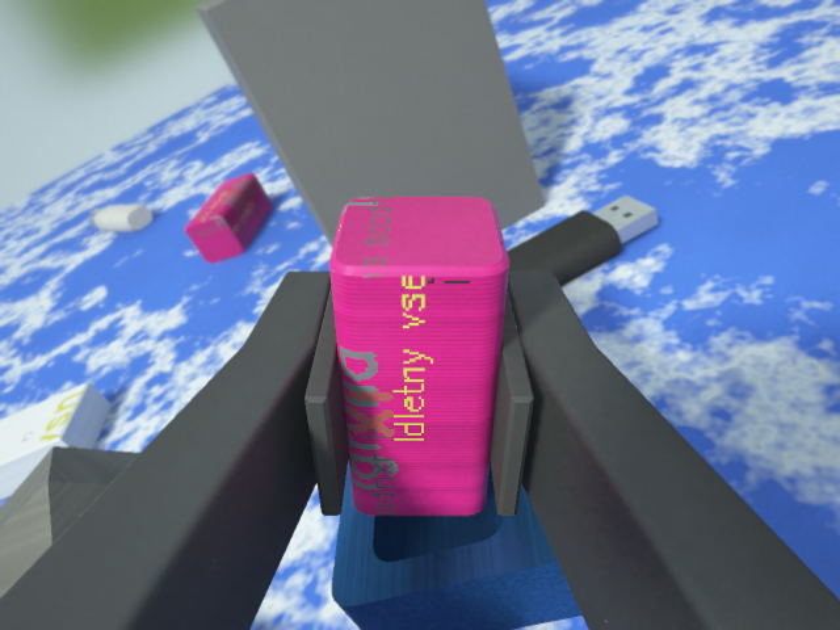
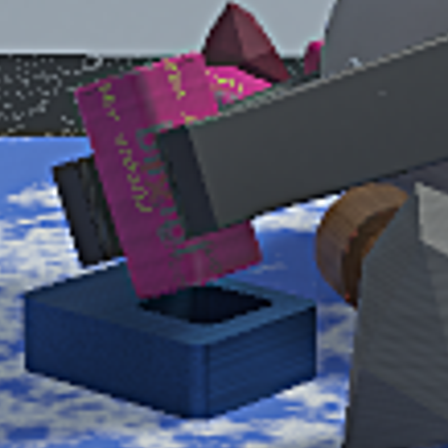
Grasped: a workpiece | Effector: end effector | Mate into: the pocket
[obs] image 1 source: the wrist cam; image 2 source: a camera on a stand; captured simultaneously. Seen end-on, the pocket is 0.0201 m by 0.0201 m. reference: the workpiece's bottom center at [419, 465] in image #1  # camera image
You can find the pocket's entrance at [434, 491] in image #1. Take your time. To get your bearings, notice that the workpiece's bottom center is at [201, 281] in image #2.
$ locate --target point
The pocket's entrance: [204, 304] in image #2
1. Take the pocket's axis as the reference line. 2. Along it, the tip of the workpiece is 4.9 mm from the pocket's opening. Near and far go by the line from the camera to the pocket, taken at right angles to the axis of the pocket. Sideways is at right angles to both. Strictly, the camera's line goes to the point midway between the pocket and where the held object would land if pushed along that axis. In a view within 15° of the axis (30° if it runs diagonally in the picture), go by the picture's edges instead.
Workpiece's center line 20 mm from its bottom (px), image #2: [169, 176]

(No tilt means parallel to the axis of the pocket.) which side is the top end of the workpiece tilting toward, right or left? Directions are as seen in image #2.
left

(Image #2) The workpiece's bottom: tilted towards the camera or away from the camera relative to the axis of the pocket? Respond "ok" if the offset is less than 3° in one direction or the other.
Towards

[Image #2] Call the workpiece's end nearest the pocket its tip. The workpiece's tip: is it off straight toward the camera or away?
Toward, by 14.0°.

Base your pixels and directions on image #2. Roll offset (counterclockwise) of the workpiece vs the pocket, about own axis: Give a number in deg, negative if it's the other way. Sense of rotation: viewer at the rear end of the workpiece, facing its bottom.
0.0
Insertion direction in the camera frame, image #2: [0.00, 0.92, 0.40]
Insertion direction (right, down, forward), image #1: [0.37, 0.76, 0.54]
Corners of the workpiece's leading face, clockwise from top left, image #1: [365, 423], [472, 423], [482, 514], [356, 514]
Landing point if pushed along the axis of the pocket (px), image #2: [201, 306]
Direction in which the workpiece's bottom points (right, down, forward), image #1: [0.00, 0.83, 0.56]
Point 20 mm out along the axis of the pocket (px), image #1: [382, 405]
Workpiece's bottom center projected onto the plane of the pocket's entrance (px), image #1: [430, 484]
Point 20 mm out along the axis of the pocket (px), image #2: [203, 198]
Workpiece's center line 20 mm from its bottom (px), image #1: [419, 362]

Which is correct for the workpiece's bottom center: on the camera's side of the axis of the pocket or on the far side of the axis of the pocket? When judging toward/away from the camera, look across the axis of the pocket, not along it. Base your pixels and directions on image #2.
Camera's side

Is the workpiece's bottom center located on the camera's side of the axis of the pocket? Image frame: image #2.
Yes
